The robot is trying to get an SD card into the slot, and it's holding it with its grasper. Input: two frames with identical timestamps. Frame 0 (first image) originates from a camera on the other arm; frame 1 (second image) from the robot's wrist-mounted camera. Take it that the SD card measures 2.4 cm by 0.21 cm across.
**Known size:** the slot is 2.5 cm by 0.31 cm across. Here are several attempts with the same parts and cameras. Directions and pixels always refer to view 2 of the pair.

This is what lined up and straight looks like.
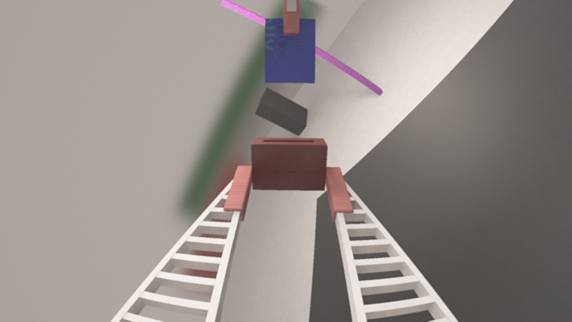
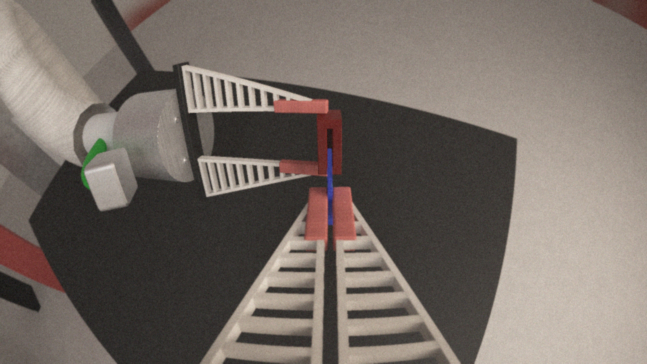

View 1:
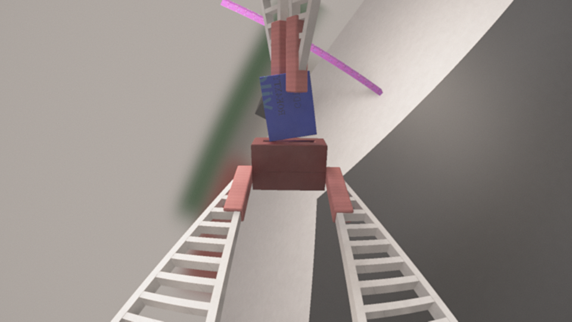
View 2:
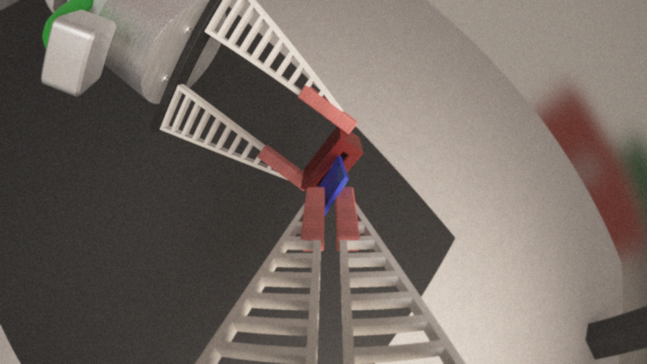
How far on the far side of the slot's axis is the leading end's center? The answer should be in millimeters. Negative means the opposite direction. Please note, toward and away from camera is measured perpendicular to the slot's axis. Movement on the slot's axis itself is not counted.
1.2
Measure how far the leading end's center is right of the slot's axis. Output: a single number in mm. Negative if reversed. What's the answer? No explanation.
-1.6
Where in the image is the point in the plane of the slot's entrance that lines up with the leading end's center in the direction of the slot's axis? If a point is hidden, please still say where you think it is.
[328, 173]
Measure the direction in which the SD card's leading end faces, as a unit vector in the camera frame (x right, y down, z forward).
[-0.03, -0.37, 0.93]
